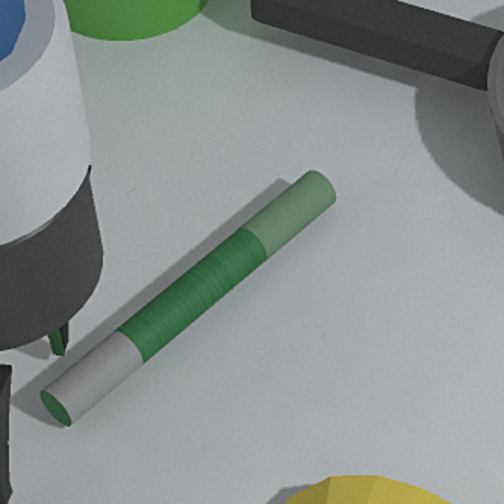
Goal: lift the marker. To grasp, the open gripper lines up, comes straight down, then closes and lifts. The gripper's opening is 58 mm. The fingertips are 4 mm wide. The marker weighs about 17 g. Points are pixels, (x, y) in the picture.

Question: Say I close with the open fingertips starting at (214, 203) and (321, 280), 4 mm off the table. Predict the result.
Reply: It's held firmly, and lifts cleanly.
